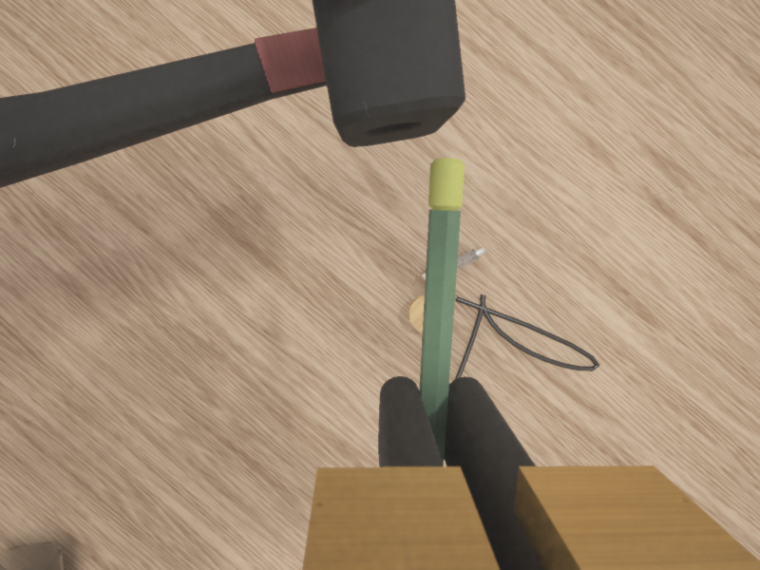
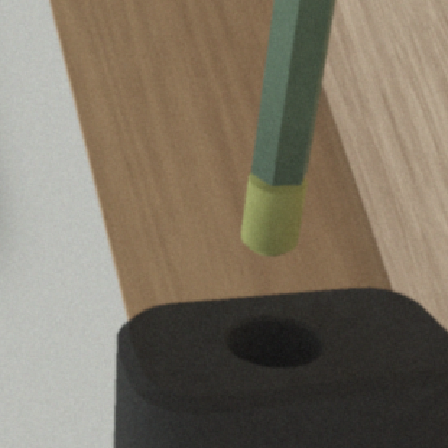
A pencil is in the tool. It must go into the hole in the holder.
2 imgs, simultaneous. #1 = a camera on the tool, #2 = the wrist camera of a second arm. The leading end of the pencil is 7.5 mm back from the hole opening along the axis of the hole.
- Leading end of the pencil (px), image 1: [447, 159]
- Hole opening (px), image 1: [392, 129]
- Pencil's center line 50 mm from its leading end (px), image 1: [434, 377]
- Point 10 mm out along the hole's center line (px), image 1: [399, 178]
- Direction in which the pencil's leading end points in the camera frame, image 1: [0.03, -0.98, -0.20]
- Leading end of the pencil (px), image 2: [268, 244]
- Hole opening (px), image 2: [275, 340]
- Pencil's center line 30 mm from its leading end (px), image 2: [301, 26]
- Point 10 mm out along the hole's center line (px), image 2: [281, 264]
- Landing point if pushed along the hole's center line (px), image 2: [264, 297]
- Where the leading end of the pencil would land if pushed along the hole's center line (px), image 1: [443, 122]
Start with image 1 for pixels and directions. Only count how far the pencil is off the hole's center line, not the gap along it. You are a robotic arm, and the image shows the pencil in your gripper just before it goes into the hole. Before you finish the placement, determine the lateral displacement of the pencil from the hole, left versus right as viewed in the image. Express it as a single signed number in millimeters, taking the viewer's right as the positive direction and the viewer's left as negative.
+10.5 mm
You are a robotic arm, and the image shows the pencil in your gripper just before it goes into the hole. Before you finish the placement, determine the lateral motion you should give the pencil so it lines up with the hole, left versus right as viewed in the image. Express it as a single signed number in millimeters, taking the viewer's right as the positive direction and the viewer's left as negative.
-10.5 mm
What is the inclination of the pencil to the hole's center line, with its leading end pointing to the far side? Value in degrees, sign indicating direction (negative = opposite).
2
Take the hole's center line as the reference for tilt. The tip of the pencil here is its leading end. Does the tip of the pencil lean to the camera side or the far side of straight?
It leans to the far side, by 2°.
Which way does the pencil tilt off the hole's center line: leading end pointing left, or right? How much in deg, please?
Right, 11°
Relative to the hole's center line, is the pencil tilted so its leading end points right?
Yes
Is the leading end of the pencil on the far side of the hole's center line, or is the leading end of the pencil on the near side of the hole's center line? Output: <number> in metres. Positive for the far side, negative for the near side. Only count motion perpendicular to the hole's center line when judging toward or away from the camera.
0.0036
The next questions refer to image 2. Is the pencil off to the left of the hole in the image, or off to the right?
It's off to the left.
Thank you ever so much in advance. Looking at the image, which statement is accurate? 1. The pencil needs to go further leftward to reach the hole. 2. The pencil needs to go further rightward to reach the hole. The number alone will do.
2
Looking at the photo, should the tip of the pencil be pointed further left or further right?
It should be pointed further right.
